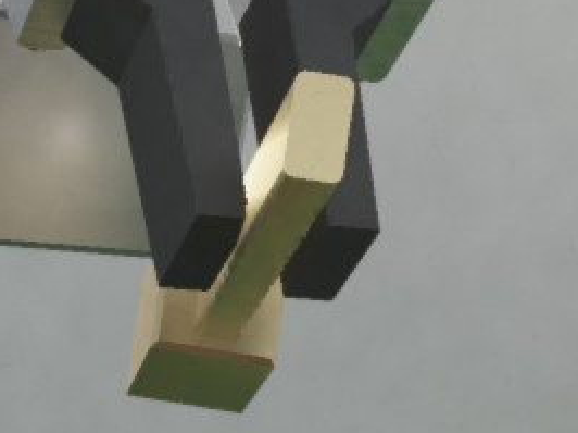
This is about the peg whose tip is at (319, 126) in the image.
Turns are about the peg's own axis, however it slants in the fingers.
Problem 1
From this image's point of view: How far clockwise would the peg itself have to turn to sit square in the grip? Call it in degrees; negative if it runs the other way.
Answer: -9
